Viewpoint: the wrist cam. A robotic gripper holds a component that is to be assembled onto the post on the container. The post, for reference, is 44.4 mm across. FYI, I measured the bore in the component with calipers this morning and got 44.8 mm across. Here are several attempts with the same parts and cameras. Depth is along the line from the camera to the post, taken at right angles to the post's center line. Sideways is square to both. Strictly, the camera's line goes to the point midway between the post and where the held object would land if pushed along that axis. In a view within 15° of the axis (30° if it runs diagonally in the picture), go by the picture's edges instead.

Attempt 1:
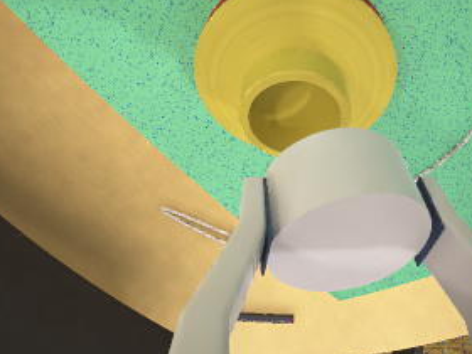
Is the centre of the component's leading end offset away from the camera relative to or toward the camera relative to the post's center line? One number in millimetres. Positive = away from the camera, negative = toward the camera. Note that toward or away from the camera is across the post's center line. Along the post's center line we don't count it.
2.7
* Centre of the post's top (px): (294, 120)
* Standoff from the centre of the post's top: 31.3 mm

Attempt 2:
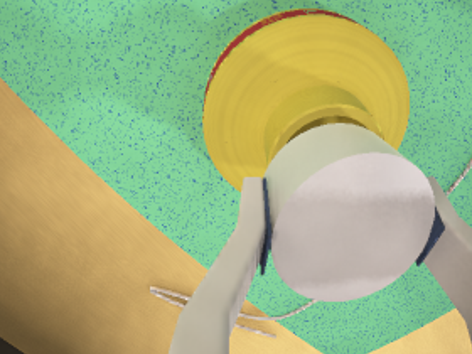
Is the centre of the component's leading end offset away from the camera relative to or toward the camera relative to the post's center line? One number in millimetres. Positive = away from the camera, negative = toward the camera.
1.2
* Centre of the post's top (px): (329, 161)
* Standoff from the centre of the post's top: 15.3 mm

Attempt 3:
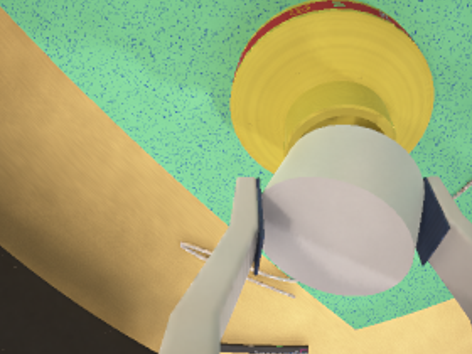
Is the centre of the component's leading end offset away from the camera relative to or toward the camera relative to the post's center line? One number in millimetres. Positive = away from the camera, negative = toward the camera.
-3.6
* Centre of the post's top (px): (342, 155)
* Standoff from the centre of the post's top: 21.3 mm

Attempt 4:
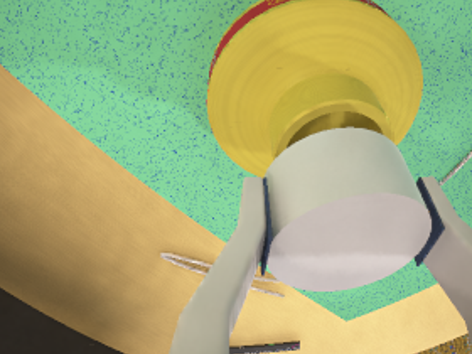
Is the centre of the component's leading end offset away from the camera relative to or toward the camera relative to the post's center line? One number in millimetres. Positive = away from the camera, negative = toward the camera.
0.8
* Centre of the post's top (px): (335, 153)
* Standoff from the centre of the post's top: 13.5 mm

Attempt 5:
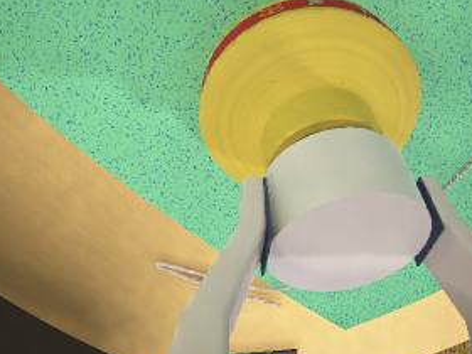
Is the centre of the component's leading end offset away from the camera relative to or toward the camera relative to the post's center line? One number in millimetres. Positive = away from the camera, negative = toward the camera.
-0.1
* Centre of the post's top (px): (329, 169)
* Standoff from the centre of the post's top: 7.8 mm
